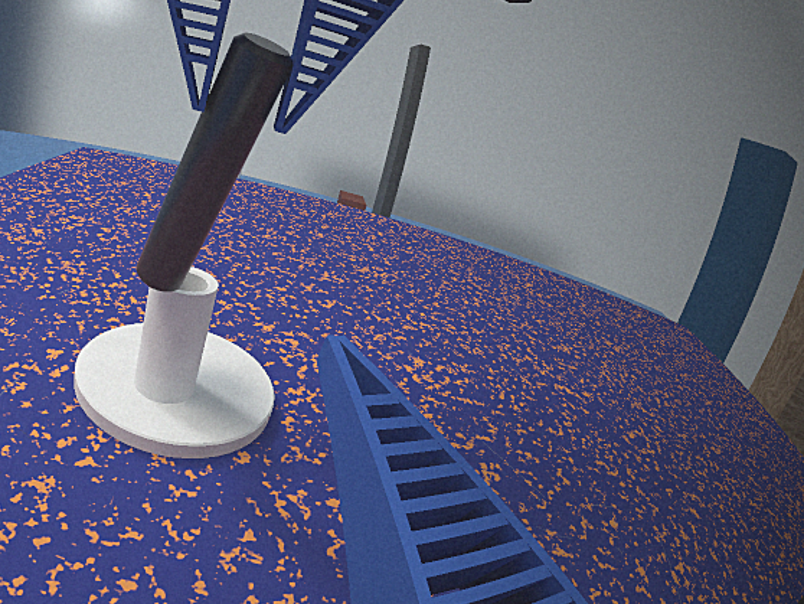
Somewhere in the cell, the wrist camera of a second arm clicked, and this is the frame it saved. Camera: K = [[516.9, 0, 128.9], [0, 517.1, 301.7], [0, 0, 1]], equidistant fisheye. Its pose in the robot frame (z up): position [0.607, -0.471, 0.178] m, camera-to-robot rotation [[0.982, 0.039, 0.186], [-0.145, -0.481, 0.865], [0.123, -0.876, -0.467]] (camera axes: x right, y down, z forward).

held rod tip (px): (157, 277)
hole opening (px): (184, 279)
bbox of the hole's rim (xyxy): [161, 268, 208, 290]
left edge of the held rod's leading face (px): (140, 271)
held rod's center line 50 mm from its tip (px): (215, 155)
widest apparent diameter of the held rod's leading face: 38 px
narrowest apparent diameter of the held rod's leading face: 24 px
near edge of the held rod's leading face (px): (154, 289)
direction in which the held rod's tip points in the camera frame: [-0.29, 0.66, 0.69]
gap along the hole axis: 5.1 mm
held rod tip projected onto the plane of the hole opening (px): (155, 290)
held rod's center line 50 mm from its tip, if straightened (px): (181, 132)

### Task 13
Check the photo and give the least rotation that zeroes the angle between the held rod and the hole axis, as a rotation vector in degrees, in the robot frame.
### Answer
[-19, -8, 0]

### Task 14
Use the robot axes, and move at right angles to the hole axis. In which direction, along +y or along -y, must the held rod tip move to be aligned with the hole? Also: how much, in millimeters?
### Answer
+y, 10.6 mm

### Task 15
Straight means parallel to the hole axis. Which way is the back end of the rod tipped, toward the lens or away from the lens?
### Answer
Toward the lens

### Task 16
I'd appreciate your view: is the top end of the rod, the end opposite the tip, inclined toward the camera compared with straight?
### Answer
Yes

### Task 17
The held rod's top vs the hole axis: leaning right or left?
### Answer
right

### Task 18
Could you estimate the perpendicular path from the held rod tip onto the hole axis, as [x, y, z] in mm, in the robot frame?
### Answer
[13.2, 10.6, 0.0]

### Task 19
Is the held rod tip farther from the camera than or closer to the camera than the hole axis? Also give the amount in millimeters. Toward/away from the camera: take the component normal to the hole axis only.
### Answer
closer, 14.0 mm

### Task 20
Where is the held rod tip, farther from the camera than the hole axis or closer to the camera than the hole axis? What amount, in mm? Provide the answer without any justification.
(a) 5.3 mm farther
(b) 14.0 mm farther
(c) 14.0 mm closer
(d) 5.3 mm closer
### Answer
c

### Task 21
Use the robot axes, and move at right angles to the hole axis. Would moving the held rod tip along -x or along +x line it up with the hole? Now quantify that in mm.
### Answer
+x, 13.2 mm
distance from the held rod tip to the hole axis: 16.9 mm
